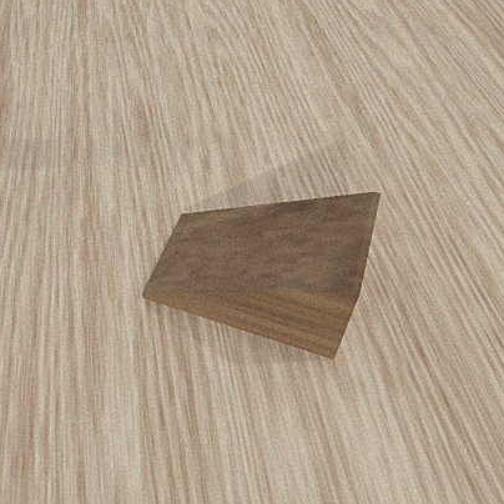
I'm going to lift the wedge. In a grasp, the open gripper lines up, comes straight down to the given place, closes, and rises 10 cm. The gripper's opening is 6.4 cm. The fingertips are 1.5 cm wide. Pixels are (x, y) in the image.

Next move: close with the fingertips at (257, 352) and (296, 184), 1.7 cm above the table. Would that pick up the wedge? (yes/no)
yes
